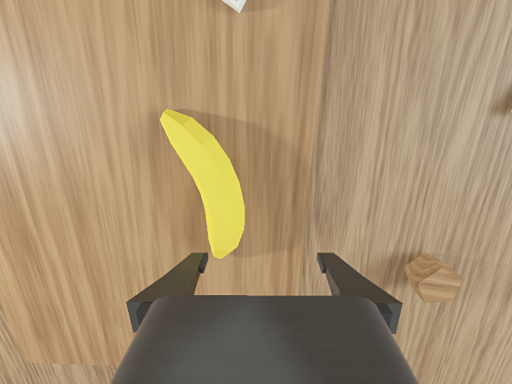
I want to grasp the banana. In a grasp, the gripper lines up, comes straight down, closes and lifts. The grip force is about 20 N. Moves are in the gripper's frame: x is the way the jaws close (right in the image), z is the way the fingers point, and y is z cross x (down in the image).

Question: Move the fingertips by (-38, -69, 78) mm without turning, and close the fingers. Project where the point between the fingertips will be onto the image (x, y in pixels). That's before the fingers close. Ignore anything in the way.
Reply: (212, 122)

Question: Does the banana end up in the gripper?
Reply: No.

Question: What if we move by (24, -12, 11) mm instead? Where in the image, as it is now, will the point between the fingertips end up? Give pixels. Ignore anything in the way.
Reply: (302, 227)

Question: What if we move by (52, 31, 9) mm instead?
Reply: (342, 288)

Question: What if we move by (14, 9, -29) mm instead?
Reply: (291, 305)

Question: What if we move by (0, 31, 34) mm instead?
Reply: (262, 265)

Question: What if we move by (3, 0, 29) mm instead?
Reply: (267, 230)

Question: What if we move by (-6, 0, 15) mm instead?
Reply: (252, 241)

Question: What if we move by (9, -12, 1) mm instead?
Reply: (278, 235)

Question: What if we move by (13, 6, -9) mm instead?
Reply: (286, 273)
